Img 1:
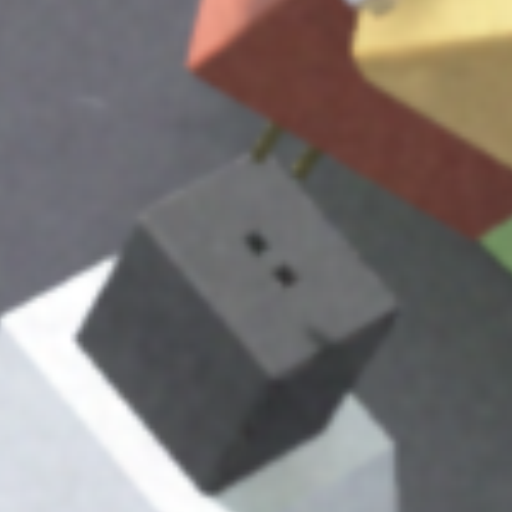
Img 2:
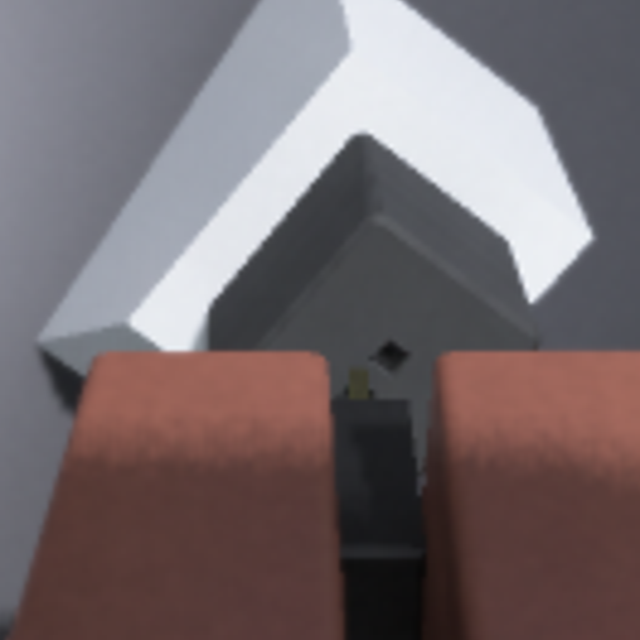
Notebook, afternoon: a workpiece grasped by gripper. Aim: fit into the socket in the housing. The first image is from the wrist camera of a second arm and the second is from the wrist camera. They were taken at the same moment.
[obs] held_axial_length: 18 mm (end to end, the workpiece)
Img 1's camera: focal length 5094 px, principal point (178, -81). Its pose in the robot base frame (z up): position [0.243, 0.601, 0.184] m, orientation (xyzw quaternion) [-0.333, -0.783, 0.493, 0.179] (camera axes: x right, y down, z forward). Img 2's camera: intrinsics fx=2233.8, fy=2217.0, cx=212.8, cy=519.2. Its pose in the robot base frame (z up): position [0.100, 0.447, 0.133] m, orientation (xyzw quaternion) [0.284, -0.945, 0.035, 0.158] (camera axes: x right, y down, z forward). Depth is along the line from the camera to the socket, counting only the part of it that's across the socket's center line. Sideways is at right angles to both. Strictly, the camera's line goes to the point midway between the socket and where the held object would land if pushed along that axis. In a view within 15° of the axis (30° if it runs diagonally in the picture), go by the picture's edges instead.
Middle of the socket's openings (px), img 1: (273, 259)
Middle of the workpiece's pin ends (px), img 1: (277, 165)
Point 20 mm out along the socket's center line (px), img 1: (397, 51)
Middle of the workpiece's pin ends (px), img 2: (356, 403)
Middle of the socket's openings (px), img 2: (373, 378)
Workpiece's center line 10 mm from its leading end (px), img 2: (365, 514)
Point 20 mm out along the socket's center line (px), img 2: (404, 580)
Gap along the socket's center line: 9.3 mm
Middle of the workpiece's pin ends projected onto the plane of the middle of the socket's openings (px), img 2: (345, 322)
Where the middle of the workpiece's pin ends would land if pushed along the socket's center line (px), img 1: (222, 259)
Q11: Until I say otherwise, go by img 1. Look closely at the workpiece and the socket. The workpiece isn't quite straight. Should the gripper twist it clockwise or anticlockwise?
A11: clockwise
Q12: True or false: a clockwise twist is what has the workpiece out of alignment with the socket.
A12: False
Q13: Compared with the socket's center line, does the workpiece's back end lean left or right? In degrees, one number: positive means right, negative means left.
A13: 2.0
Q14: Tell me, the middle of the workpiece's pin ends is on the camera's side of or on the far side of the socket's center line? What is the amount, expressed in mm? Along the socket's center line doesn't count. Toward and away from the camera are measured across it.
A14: 2.0 mm to the camera's side
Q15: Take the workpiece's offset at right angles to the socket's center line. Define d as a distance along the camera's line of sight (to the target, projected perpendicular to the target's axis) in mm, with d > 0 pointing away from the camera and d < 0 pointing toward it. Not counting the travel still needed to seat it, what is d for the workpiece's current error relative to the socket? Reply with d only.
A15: -2.0
